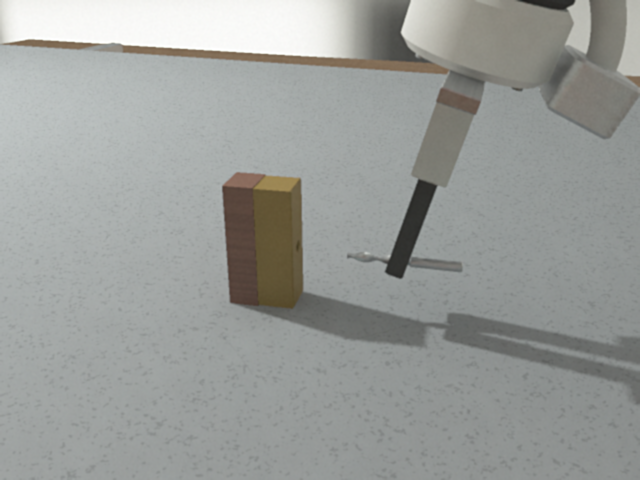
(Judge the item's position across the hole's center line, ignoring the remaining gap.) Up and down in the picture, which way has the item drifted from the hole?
Down

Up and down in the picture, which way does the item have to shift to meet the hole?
Up

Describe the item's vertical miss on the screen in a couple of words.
Too far down
